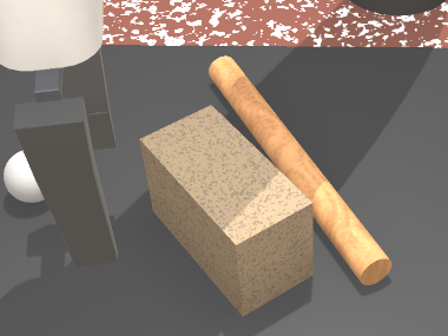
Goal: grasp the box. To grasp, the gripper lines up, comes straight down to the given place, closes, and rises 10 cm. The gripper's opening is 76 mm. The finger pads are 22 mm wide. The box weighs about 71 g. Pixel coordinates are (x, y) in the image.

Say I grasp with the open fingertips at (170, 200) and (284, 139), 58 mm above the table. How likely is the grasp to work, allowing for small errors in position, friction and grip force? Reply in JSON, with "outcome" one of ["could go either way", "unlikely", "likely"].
{"outcome": "could go either way"}
